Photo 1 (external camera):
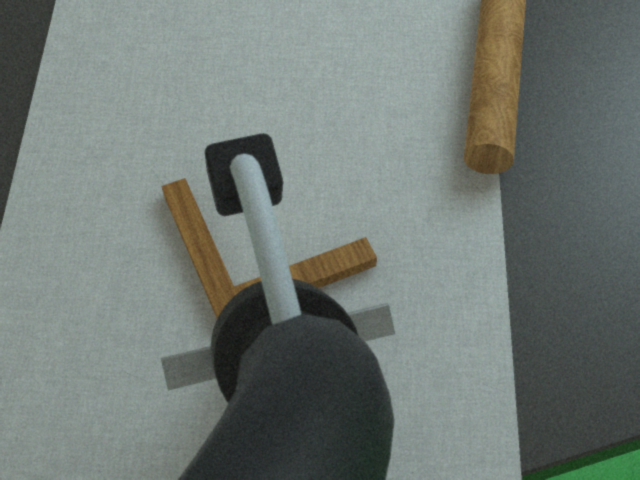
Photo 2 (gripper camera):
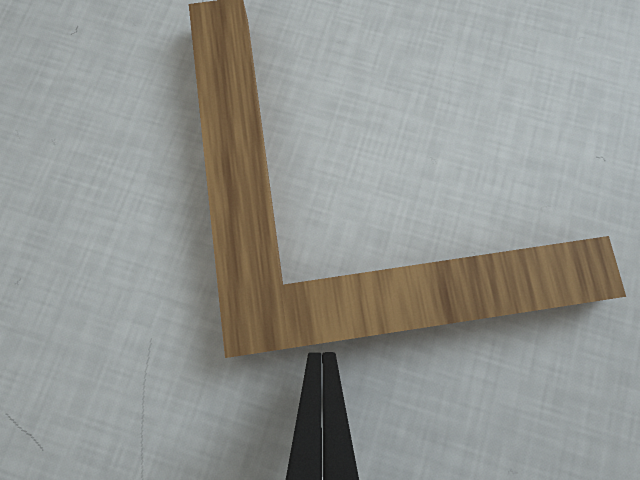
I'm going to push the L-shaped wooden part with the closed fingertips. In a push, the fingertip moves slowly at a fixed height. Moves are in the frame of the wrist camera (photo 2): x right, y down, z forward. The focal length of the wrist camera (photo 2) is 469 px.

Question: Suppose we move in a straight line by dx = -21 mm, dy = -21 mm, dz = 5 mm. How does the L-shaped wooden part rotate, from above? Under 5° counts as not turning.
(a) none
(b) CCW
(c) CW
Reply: c

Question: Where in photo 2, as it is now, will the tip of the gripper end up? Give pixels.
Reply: (246, 295)

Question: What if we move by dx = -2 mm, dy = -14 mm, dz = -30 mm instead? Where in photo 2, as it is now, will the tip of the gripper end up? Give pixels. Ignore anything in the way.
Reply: (313, 349)

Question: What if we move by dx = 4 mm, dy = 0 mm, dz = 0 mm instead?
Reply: (336, 374)

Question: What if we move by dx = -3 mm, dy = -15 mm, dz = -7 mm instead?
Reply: (310, 324)
